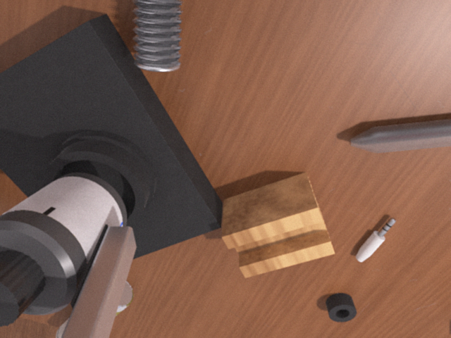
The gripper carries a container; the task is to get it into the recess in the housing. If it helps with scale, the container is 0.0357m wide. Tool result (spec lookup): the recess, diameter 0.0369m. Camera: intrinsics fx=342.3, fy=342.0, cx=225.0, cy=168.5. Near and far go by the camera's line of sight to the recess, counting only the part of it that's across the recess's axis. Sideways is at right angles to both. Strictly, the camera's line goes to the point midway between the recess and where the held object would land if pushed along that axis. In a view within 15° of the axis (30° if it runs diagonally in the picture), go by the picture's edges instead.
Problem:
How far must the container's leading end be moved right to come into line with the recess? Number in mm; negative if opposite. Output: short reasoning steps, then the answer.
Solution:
Leading end at (88, 209), recess at (94, 195)
Gap along the axis ≈ 8.8 mm
Pushed straight in, it lands at (96, 197)
Its miss has a component of 2.5 px right
Scale that way ≈ 2.31 px/mm
Offset = 2.5 / 2.31 = 1.1 mm
So: -1.1
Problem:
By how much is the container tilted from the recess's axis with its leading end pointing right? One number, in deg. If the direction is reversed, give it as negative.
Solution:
10
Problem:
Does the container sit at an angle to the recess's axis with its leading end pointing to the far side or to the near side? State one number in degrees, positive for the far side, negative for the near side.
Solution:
6
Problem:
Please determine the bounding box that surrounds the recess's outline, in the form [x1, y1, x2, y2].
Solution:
[52, 160, 135, 227]
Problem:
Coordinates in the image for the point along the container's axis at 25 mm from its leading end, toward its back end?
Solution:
(54, 241)
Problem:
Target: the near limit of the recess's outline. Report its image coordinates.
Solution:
(111, 167)
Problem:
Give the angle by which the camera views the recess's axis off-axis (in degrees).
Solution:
42
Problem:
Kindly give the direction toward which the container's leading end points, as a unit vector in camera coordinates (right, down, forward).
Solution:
[0.12, -0.35, 0.93]
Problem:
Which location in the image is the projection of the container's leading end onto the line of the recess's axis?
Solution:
(86, 207)
